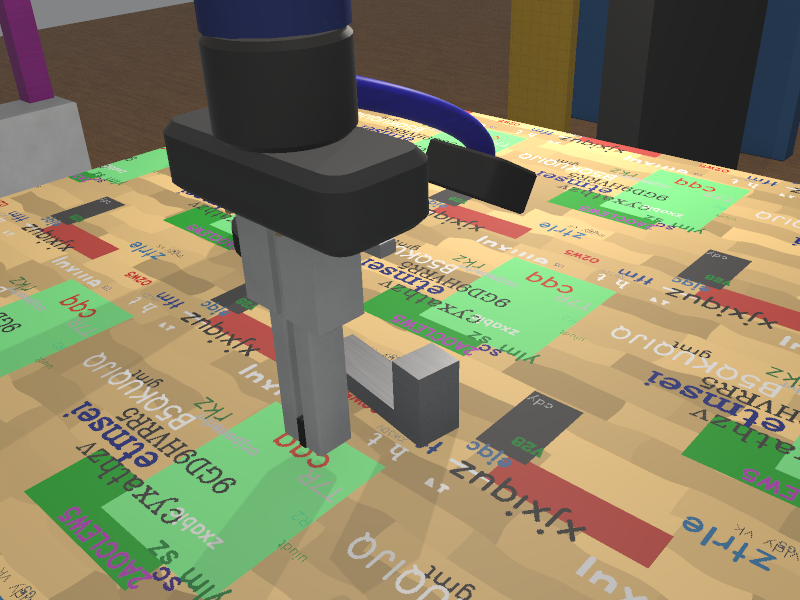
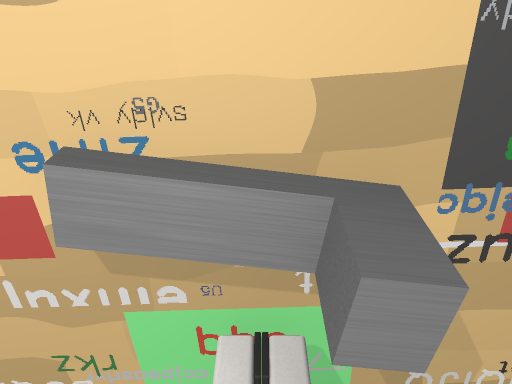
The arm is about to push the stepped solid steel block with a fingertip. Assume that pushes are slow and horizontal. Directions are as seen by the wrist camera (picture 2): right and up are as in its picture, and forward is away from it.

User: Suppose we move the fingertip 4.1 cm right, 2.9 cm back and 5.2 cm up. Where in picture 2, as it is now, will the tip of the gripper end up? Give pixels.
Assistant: (414, 206)

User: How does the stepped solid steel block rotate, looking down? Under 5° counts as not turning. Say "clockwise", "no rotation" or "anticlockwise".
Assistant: anticlockwise
